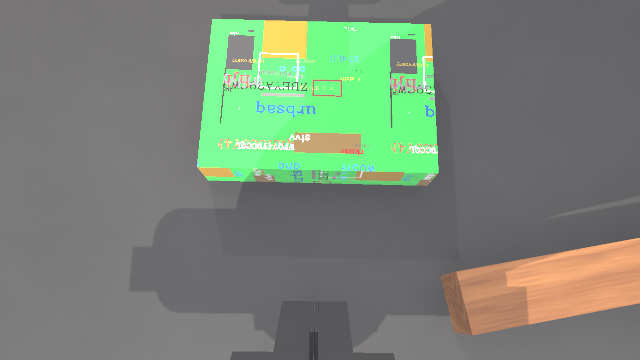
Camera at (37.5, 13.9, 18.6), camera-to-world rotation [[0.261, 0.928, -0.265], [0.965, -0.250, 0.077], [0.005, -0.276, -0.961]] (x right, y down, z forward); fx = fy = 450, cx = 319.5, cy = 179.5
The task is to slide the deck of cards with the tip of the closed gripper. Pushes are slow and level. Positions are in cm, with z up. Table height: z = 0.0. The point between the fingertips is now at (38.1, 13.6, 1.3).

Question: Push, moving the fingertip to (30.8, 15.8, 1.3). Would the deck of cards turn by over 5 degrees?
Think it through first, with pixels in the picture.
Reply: The push goes from (314, 326) to (319, 133).
In the picture, it goes mostly up.
The center of mass is at (319, 102).
The push's line passes through the center of mass.
Pushing up, through the center of mass, slides it with almost no turn.
Answer: No.

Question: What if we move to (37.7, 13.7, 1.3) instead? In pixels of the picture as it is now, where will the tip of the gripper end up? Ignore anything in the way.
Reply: (311, 314)
